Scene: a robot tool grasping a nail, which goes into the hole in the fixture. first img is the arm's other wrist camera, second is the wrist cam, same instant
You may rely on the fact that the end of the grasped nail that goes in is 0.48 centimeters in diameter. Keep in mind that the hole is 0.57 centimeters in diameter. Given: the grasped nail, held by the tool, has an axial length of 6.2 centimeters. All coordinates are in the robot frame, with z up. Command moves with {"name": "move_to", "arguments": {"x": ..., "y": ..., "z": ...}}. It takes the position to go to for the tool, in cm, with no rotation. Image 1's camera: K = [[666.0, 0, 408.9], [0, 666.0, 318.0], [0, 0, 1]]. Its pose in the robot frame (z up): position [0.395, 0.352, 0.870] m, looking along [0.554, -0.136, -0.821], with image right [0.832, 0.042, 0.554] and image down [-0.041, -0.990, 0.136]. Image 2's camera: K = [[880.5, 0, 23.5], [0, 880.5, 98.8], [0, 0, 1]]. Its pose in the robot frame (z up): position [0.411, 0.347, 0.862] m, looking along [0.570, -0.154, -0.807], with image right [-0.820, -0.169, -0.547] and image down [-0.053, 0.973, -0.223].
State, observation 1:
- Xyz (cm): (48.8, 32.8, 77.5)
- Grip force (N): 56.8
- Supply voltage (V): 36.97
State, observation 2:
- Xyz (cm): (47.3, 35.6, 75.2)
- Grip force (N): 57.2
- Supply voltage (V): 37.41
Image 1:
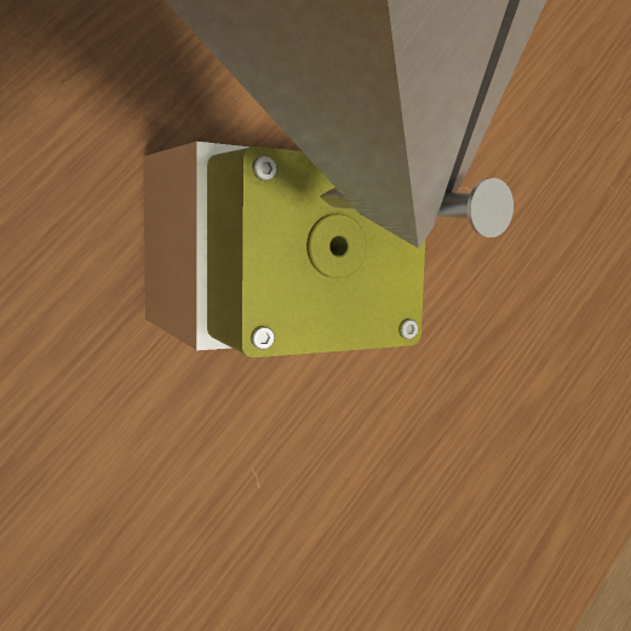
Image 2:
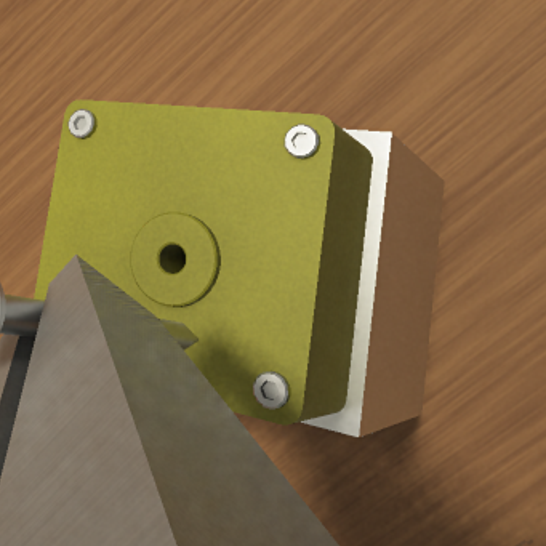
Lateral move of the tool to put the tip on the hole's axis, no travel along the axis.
{"name": "move_to", "arguments": {"x": 48.6, "y": 34.3, "z": 75.2}}
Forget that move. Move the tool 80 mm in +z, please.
{"name": "move_to", "arguments": {"x": 47.3, "y": 35.6, "z": 83.2}}
